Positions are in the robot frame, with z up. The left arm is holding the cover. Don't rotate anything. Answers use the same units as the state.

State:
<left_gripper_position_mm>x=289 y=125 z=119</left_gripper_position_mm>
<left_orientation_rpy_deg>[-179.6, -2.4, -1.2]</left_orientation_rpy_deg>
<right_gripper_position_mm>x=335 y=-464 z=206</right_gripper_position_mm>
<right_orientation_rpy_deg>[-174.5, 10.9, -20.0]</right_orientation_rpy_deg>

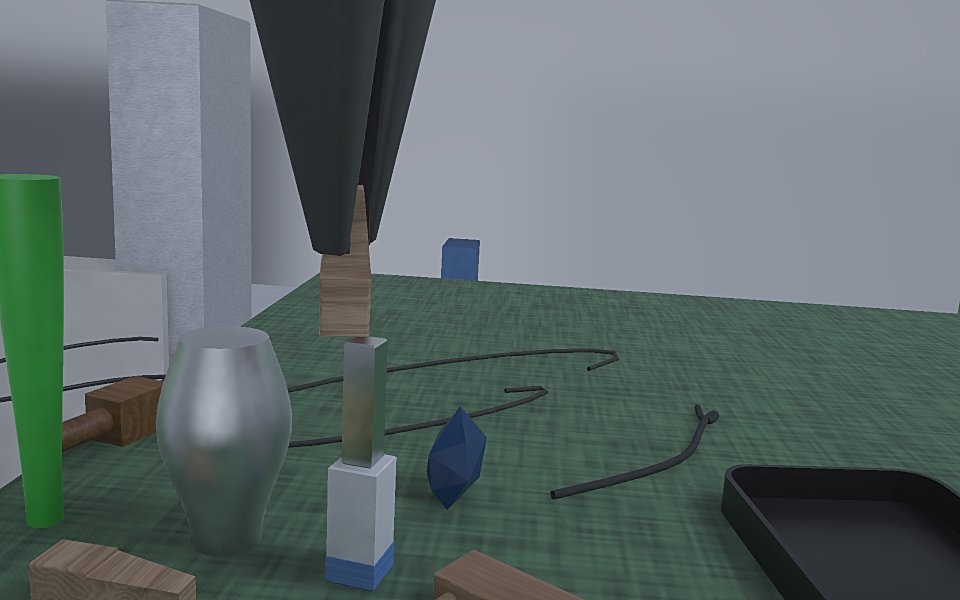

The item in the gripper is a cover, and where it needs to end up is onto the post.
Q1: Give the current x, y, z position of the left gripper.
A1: x=289 y=125 z=119
